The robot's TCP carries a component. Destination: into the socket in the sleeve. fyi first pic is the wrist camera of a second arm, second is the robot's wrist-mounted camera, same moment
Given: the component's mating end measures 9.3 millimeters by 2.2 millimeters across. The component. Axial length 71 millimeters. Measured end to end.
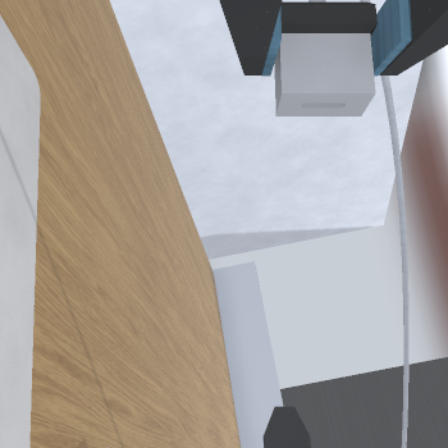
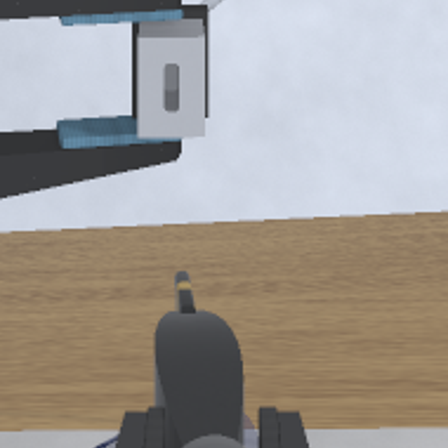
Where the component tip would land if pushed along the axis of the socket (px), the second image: (172, 142)
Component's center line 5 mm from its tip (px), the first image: (286, 433)
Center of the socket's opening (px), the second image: (171, 87)
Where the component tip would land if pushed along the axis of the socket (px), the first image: (274, 105)
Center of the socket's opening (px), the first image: (323, 105)
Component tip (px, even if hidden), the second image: (179, 287)
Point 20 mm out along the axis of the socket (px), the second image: (173, 118)
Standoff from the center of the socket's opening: 0.0659 m
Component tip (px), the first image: (284, 406)
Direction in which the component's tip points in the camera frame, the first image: [-0.05, -0.96, 0.28]
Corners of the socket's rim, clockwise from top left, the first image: (302, 102), (346, 102), (343, 107), (300, 107)
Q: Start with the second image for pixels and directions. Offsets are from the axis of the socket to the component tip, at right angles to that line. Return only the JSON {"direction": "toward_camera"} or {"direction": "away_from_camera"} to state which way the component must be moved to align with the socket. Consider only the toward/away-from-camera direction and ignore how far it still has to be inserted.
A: {"direction": "toward_camera"}
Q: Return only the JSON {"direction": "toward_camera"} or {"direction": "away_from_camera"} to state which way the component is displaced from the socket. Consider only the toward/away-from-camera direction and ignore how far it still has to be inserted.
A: {"direction": "away_from_camera"}
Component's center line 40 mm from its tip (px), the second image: (201, 419)
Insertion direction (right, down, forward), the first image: [0.00, -0.95, 0.32]
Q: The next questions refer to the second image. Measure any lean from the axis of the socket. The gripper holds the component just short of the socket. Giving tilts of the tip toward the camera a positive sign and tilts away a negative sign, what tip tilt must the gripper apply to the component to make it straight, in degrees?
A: +2°
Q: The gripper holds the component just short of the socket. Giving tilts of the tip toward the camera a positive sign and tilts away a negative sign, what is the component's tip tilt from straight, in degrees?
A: -2°
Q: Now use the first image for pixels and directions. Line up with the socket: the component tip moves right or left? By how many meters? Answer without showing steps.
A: Right, 0.0116 m
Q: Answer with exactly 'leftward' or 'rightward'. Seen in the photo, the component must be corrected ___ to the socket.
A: rightward
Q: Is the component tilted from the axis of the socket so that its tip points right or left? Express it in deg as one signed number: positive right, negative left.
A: -2
